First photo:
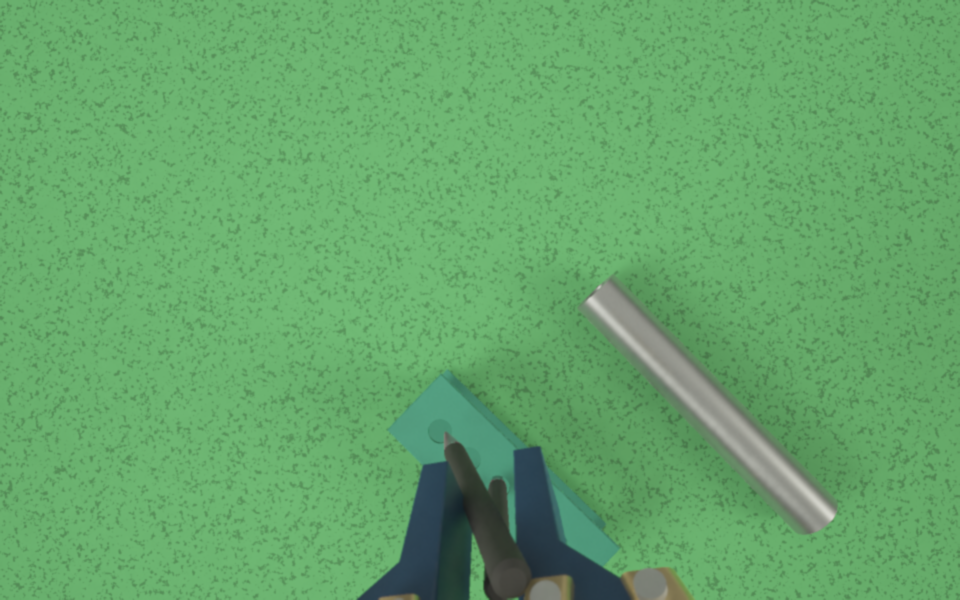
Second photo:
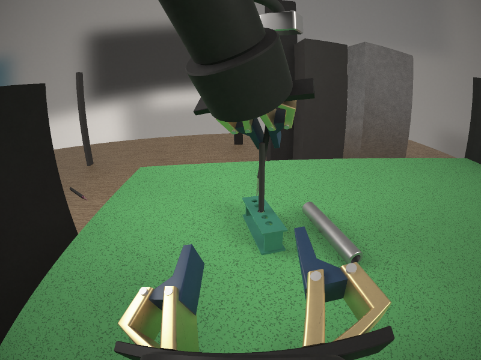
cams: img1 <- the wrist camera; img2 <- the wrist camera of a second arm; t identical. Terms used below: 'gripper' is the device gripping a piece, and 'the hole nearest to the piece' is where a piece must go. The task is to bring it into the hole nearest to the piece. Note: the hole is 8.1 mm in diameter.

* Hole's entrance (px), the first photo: (440, 431)
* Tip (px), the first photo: (446, 433)
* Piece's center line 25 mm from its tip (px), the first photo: (454, 452)
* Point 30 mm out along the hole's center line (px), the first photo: (429, 448)
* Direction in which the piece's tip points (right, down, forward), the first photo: [-0.15, 0.01, 0.99]
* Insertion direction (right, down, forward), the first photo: [0.03, 0.06, 1.00]
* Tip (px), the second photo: (256, 196)
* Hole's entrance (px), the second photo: (254, 200)
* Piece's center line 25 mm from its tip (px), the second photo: (259, 177)
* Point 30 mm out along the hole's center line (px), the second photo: (254, 177)
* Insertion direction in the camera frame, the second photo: [0.02, 0.93, 0.36]
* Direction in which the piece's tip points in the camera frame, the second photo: [-0.11, 0.87, 0.49]
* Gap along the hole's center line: 7.0 mm
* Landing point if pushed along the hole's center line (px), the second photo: (256, 201)
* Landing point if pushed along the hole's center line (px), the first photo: (447, 429)
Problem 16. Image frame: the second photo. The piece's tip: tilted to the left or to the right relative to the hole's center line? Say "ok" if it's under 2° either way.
Left
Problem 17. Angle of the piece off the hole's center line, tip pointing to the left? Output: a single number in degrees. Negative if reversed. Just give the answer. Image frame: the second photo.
7.7
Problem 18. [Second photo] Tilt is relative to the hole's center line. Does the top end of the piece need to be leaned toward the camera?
No
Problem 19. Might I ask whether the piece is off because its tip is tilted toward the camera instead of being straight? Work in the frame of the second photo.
No
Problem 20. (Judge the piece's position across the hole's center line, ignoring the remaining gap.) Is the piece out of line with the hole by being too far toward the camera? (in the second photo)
Yes
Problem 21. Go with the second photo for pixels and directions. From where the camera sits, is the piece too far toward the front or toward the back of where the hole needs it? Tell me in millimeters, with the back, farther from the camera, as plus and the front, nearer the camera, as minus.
-0.8 mm
